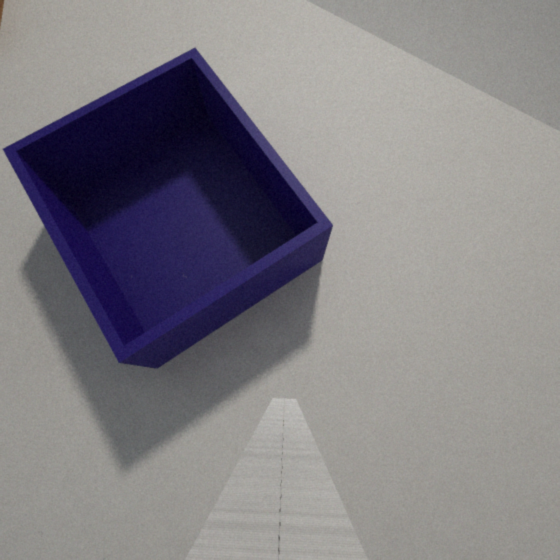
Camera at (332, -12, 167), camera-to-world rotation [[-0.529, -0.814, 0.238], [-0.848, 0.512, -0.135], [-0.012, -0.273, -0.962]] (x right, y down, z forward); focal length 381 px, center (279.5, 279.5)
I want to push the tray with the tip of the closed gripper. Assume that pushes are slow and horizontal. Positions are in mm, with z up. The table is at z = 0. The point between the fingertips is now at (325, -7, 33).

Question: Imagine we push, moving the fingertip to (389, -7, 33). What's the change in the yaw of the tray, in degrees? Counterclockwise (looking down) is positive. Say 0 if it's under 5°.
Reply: 0

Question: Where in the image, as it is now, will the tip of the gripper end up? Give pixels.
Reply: (193, 259)
